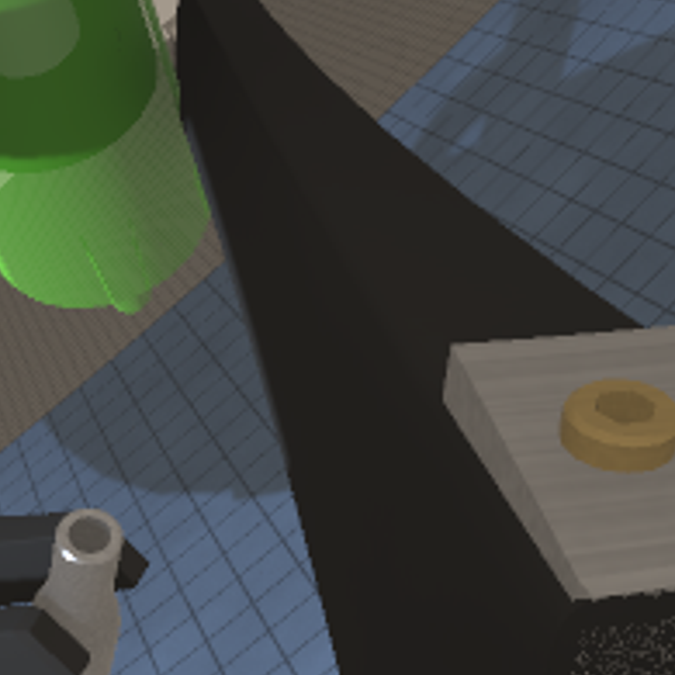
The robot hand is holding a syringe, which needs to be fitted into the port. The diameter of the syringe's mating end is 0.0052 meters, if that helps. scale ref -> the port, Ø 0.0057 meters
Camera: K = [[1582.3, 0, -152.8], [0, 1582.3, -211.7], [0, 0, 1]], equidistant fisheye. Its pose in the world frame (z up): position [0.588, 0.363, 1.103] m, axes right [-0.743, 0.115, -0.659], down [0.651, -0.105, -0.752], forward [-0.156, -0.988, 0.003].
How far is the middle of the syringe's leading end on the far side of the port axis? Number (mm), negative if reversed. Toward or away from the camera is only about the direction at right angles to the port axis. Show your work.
Leading end at (131, 296), port at (89, 534)
Gap along the axis ≈ 55.2 mm
Pushed straight in, it lands at (89, 548)
Its miss has a component of 13.7 px towards the camera
Scale that way ≈ 6.58 px/mm
Offset = 13.7 / 6.58 = 2.1 mm
Final answer: -2.1

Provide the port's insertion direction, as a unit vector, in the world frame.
[0.42, -0.64, -0.64]

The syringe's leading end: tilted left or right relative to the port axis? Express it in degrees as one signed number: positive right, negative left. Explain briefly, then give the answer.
Leading end at (131, 296)
30 mm back along its center line: (58, 111)
If it were straight, that would be at (161, 93)
The difference has a component of 99.1 px left
At about 11.12 px/mm, that's 99.1 / 11.12 = 8.9 mm
Its rear end leans asin(8.9 / 30) = 17° that way, so its leading end points right
Final answer: +17

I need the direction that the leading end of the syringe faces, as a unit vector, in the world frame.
[0.16, -0.57, -0.80]

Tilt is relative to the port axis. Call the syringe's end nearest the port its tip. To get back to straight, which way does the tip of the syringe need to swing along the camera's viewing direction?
Toward the camera

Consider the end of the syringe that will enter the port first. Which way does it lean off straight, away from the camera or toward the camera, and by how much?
Away from the camera, 5°

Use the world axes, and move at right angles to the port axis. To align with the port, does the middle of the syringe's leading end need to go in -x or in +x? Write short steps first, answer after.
Move right ≈ -0.3 mm, along [-0.62, 0.31, -0.72]
Move away from the camera ≈ 2.1 mm, along [-0.66, -0.70, 0.26]
x: -0.3 × -0.62 + 2.1 × -0.66 = -1.2 mm
Final answer: -x
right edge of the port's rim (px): (111, 537)
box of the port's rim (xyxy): [68, 516, 111, 553]
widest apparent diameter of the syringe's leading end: 40 px
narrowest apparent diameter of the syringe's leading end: 31 px
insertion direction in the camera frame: [0.04, 0.83, 0.56]
